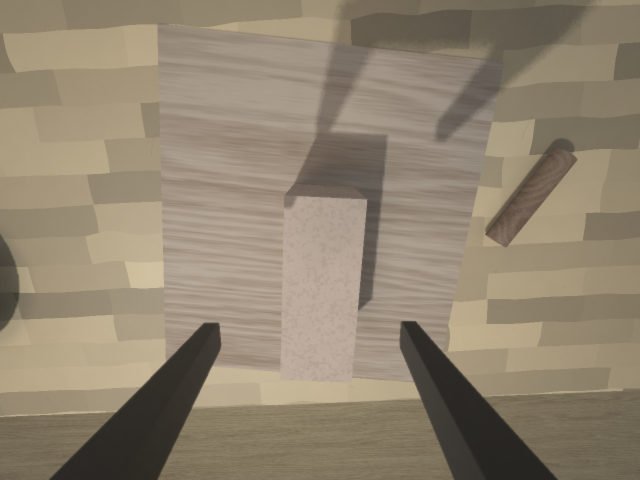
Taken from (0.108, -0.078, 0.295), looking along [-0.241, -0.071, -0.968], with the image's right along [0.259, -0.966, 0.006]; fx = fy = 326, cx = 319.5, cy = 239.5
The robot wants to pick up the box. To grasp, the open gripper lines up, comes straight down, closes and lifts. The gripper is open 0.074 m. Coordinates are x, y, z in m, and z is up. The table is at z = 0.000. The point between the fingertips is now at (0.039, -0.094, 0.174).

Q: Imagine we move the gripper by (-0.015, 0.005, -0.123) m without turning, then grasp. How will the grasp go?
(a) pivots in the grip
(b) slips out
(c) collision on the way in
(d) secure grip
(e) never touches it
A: c

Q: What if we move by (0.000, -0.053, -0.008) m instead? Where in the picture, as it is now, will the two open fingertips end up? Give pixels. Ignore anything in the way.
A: (342, 351) and (507, 350)

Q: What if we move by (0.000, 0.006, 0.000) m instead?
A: (207, 331) and (387, 329)

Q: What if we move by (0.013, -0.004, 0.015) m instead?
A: (225, 328) and (431, 327)
